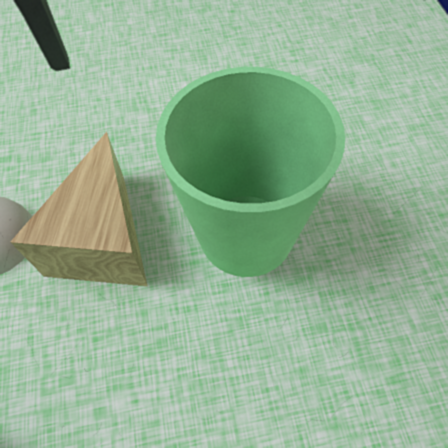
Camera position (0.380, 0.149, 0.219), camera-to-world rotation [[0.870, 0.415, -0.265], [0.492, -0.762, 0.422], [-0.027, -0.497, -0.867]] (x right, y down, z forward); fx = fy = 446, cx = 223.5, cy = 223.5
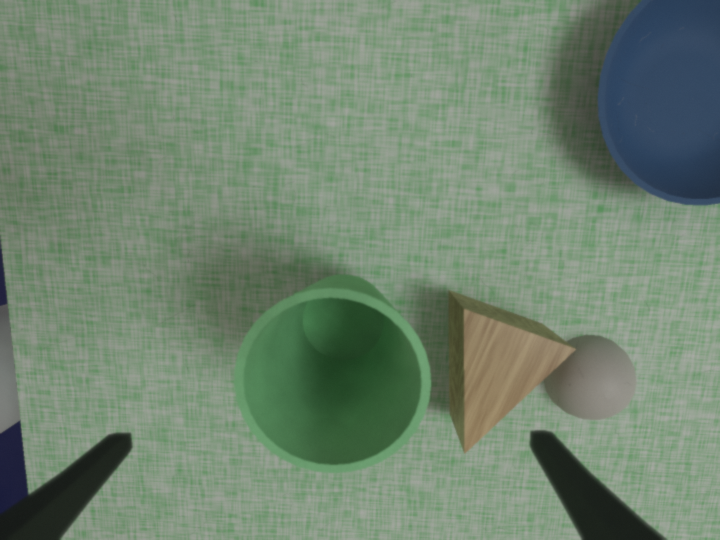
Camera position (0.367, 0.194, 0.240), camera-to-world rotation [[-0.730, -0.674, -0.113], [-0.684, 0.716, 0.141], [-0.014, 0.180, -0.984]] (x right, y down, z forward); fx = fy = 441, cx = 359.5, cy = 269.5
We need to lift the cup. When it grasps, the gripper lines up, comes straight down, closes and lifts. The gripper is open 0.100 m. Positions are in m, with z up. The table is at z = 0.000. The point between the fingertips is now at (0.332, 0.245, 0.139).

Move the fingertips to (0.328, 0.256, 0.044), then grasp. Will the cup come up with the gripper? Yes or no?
Yes
